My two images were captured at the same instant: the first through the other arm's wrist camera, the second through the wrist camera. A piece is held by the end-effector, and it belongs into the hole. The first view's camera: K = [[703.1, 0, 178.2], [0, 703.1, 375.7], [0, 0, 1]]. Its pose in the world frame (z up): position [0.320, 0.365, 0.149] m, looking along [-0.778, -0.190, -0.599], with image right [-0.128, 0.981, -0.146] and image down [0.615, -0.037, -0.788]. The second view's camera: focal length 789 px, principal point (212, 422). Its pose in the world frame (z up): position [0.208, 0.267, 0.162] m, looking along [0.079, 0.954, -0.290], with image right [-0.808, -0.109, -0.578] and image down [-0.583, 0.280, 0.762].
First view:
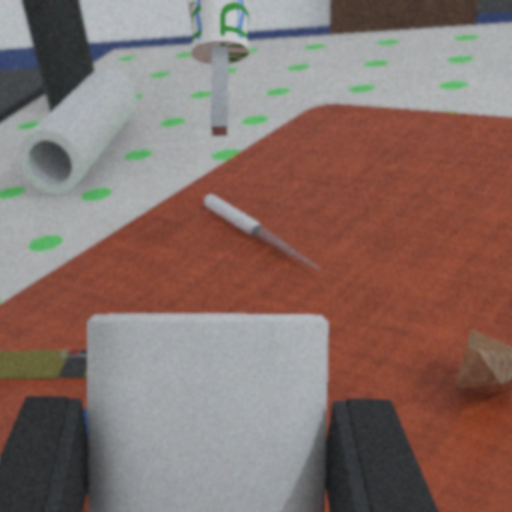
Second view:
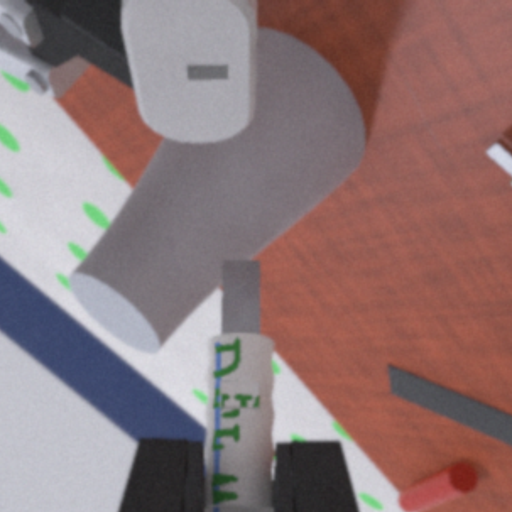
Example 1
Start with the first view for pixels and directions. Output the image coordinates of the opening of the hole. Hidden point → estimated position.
(199, 316)

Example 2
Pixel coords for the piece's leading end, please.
(219, 131)

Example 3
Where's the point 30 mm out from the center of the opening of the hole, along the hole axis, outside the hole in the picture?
(201, 84)

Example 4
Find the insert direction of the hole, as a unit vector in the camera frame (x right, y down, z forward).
[0.00, 1.00, 0.06]

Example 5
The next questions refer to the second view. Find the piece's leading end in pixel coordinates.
(241, 263)

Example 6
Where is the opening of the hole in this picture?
(207, 72)

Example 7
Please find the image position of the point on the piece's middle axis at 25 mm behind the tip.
(239, 463)

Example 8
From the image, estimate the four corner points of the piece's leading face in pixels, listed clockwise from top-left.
(222, 259), (260, 260), (259, 267), (222, 267)

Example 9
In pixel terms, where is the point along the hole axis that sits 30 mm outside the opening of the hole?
(203, 291)

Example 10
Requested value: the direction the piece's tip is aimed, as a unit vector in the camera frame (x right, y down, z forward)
[0.02, -0.97, 0.23]

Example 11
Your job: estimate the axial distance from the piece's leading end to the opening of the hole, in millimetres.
25 mm

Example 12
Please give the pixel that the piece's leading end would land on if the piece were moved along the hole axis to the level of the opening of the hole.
(242, 84)

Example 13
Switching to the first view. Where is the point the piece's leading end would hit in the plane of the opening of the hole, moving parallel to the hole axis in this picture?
(218, 317)

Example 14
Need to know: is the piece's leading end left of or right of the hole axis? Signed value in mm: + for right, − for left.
+2

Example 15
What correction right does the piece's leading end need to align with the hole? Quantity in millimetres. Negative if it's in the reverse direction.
-2

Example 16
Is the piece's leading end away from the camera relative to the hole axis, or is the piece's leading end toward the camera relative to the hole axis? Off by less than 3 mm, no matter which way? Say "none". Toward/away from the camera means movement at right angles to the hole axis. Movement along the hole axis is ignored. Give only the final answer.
away

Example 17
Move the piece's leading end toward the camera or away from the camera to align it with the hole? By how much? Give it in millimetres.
toward, 4 mm

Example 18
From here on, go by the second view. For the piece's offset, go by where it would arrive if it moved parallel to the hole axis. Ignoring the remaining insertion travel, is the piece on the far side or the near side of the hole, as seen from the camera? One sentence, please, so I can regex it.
It is on the far side.

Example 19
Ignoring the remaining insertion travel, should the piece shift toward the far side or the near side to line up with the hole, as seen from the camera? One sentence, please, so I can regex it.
It should shift toward the near side.
